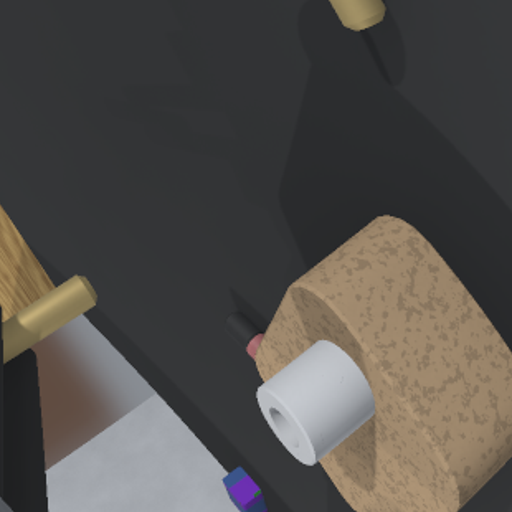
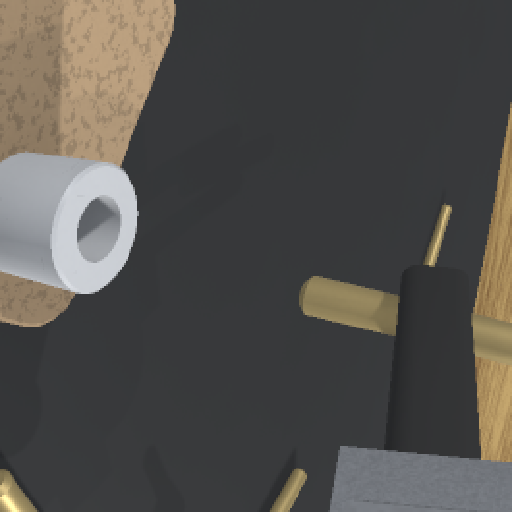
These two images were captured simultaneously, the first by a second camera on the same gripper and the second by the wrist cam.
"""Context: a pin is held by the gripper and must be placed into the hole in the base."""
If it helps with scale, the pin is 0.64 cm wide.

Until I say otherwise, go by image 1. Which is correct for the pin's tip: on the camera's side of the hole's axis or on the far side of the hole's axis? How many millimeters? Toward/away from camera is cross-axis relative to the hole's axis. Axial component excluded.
10.7 mm to the far side

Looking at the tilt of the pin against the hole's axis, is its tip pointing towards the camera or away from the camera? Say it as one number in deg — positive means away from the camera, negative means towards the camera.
-2.2

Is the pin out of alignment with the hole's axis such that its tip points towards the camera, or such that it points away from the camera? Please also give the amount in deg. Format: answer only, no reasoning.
2.2° towards

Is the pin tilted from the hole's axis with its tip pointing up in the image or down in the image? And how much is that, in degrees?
3.2° down

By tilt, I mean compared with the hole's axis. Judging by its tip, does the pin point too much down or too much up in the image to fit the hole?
down

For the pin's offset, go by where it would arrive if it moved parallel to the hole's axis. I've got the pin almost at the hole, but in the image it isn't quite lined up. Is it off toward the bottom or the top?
top

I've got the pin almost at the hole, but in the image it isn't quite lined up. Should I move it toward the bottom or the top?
bottom
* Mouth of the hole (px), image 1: (284, 427)
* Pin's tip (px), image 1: (90, 286)
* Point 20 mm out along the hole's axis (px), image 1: (187, 499)
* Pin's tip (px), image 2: (304, 293)
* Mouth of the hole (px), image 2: (99, 229)
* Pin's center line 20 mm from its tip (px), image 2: (423, 322)
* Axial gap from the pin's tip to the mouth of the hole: 11.4 mm
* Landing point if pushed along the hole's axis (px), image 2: (242, 278)
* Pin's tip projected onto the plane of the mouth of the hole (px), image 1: (140, 251)

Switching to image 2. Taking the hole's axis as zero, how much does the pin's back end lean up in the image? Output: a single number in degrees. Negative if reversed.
1.1

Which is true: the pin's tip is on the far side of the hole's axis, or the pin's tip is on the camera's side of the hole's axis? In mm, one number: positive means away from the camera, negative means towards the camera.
40.2
